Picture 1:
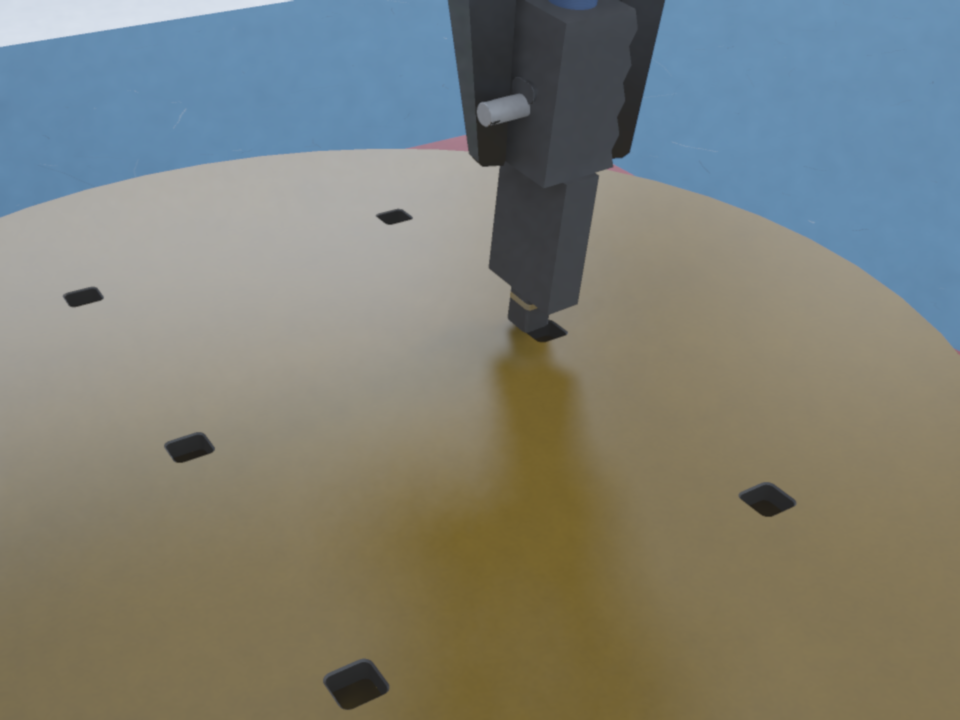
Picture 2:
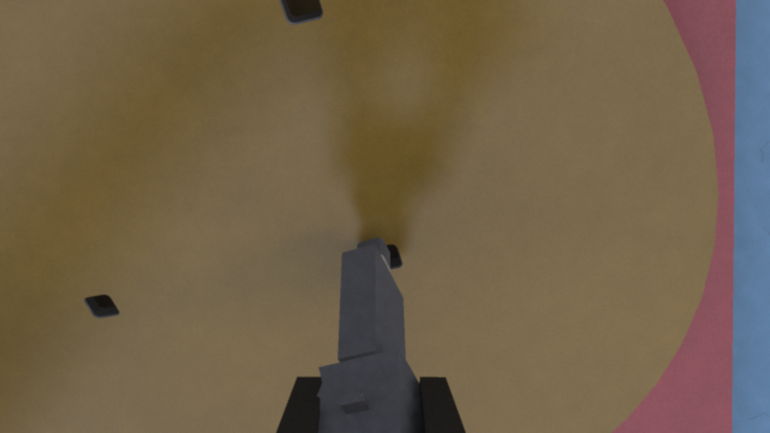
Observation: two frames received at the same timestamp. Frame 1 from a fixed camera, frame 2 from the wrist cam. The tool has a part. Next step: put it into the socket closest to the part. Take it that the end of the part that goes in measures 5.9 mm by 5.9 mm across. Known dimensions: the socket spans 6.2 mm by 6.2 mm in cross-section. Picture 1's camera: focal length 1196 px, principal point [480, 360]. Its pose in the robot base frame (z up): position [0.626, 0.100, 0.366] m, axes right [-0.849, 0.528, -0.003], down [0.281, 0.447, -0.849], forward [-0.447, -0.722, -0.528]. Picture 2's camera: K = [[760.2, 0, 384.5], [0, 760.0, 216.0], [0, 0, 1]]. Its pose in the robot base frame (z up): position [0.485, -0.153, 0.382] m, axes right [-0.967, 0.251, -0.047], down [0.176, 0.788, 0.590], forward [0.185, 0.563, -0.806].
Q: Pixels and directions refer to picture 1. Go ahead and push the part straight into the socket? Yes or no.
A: No. Tilt the part's rear end 5 degrees left and 5 degrees away from the camera, pivoting on its tip. Turn it 5 degrees clockwise, as seen from its rear end. Shift the part 3.3 mm right and 2.1 mm toward the camera. Then guide it straight in.

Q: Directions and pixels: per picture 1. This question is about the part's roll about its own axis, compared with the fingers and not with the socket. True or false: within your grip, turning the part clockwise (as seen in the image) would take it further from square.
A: False

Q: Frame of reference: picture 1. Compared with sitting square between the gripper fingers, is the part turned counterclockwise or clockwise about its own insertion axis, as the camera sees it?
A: Counterclockwise
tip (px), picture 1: [527, 321]
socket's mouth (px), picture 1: [545, 330]
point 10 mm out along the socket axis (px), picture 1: [546, 282]
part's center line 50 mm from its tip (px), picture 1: [562, 65]
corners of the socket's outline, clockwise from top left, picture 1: [521, 328], [549, 319], [568, 333], [540, 342]
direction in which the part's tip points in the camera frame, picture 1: [-0.09, 0.79, 0.60]
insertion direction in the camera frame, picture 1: [0.00, 0.85, 0.53]
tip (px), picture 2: [373, 248]
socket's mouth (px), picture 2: [384, 257]
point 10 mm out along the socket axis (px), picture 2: [382, 289]
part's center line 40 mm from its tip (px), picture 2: [373, 412]
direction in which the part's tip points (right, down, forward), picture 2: [-0.01, -0.68, 0.73]
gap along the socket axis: 0.7 mm
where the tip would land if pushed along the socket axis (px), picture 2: [373, 246]
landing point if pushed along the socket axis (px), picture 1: [527, 324]
